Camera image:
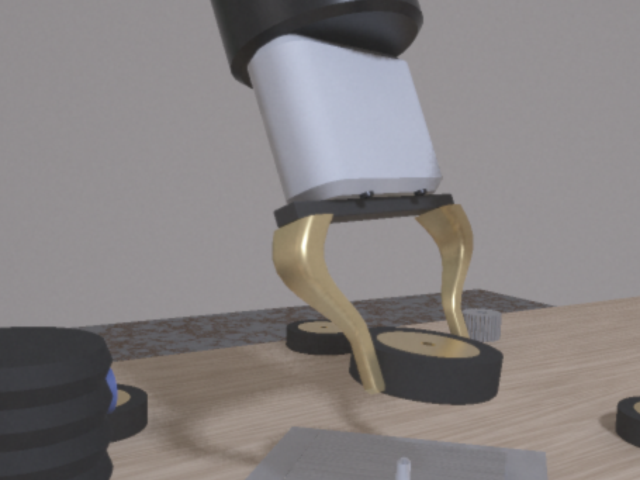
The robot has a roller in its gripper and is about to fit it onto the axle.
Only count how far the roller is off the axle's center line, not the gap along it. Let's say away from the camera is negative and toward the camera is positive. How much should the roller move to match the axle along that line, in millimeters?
+9.1 mm
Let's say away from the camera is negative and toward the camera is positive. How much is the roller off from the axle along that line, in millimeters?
-9.1 mm
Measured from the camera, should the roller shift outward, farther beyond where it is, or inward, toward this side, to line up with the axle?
Inward
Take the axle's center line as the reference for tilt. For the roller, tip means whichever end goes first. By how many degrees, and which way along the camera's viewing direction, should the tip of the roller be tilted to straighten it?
2° away from the camera
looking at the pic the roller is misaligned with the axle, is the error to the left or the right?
to the right
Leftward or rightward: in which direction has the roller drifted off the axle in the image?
Rightward
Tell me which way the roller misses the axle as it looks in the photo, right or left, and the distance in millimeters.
Right, 5.3 millimeters
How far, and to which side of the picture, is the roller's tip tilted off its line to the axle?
5° to the left
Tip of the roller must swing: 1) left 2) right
2
